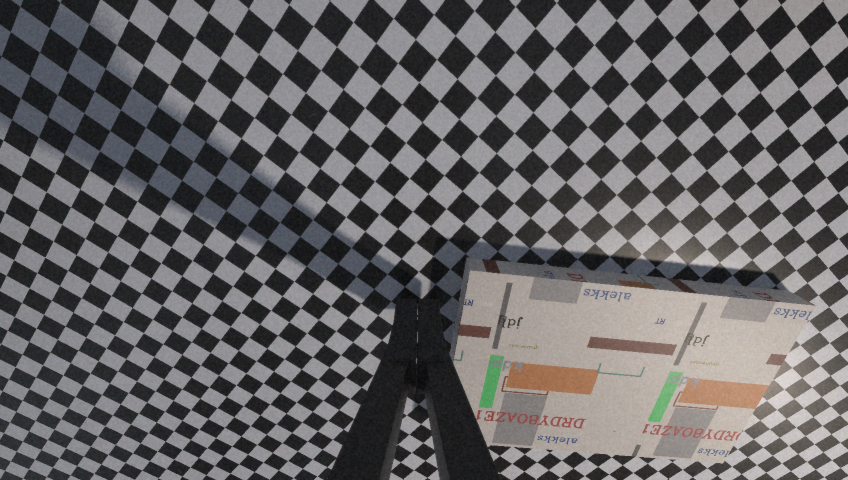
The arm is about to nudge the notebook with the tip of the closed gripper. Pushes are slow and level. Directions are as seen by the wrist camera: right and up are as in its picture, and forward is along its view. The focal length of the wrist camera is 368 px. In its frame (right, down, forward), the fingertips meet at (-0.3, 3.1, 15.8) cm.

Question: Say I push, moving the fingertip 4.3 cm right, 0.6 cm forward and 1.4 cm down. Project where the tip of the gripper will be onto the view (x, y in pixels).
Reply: (515, 342)

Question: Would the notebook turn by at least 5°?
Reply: No
